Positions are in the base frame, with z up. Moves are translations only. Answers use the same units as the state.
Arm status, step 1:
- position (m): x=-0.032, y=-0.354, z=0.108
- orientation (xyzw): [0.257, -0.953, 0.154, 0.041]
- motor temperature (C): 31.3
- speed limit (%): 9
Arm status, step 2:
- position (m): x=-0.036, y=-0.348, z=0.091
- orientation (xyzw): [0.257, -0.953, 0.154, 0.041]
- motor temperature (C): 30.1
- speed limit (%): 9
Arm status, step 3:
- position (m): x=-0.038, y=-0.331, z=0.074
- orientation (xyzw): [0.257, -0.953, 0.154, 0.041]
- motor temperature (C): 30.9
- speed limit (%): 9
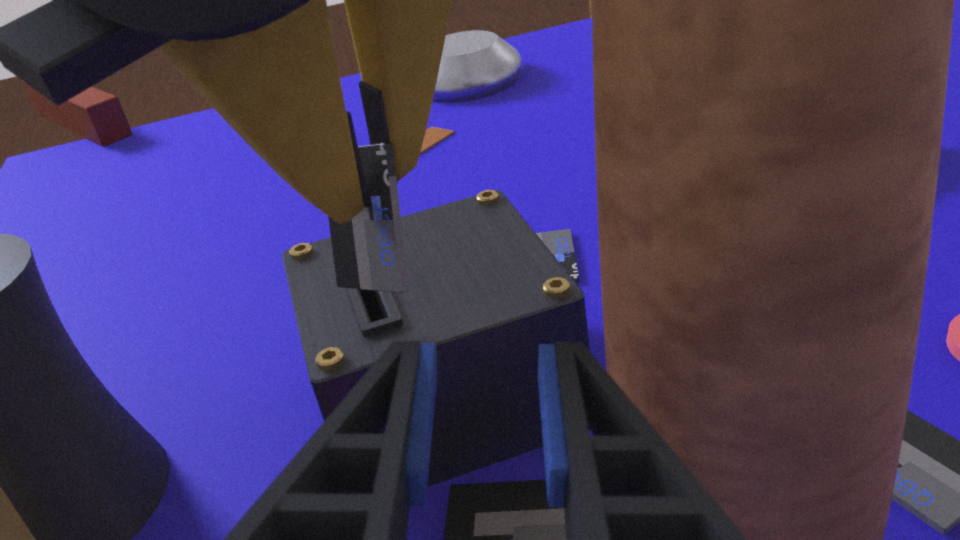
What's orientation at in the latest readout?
[0.257, -0.953, 0.154, 0.041]
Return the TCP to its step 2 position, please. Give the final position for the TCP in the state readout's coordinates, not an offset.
x=-0.036, y=-0.348, z=0.091
